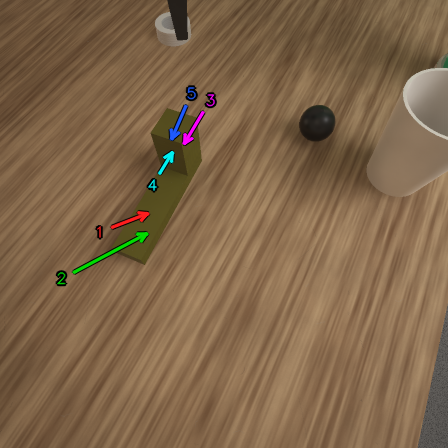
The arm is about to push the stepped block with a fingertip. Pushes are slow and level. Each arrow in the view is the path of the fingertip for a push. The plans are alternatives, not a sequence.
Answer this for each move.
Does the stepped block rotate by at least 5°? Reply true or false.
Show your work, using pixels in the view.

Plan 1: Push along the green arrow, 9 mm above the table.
Center of mass: [168, 174]
Path: [74, 272] to [146, 233]
Looking along the push, its line passes 42 mm right of the center of mass.
Pushing on the right turns it counterclockwise.
Answer: true

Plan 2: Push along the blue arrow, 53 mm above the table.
Center of mass: [168, 174]
Path: [185, 106] to [171, 138]
The line of the push goes through the center of mass.
That leaves almost no lever to turn it.
Answer: false

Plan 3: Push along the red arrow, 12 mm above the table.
Center of mass: [168, 174]
Path: [112, 227] to [147, 213]
Looking along the push, its line passes 28 mm right of the center of mass.
Pushing on the right turns it counterclockwise.
Answer: true
